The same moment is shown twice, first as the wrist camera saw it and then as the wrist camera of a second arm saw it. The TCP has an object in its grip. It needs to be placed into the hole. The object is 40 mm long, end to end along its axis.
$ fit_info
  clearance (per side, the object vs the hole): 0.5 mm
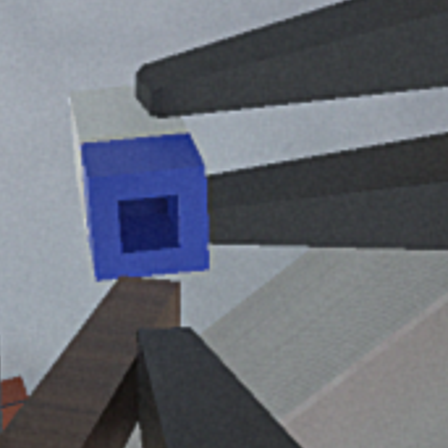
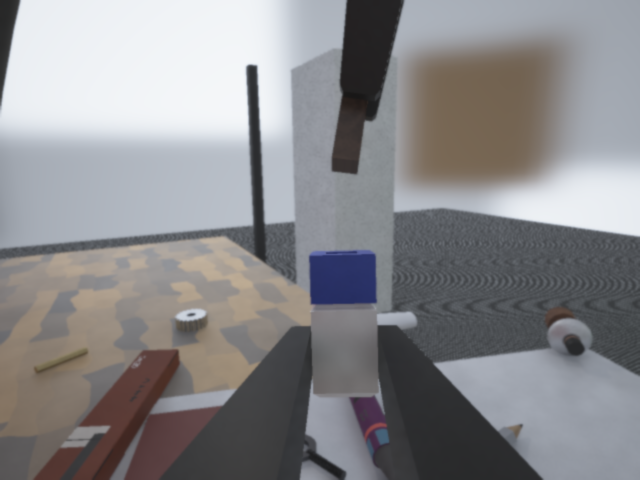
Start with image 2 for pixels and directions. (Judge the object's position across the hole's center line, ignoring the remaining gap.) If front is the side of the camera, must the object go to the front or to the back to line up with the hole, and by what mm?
To the front, 3 mm.
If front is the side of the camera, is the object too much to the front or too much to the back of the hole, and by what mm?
Too much to the back, 3 mm.
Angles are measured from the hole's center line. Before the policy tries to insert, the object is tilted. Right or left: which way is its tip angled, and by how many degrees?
Left, 9 degrees
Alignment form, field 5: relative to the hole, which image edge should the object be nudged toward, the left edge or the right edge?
Left edge
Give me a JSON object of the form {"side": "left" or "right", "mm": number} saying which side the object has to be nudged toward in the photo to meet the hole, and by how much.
{"side": "left", "mm": 1}
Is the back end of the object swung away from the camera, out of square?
Yes
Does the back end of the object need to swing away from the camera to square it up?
No
